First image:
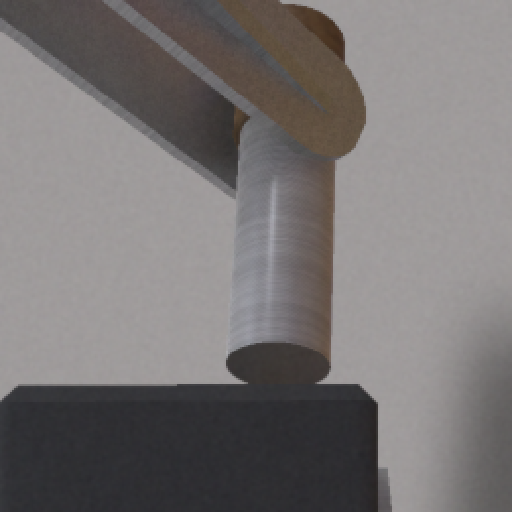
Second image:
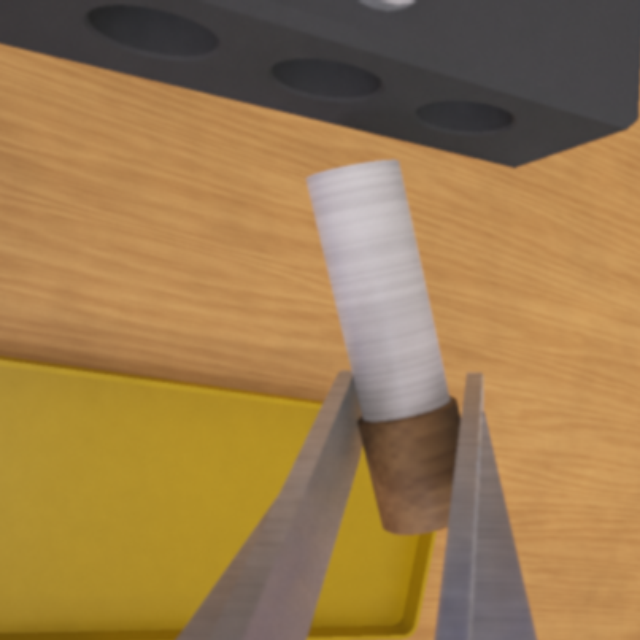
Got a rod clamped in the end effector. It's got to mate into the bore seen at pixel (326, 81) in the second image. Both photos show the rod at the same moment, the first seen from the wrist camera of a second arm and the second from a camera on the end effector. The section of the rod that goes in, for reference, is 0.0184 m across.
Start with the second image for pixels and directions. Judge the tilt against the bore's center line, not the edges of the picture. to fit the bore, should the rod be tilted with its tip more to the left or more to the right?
right

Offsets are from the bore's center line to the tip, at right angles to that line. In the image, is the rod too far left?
No

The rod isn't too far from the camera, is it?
Yes, it is.

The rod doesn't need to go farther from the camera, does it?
No, it doesn't.

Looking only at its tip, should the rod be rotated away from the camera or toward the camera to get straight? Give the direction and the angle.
Away from the camera, 9°
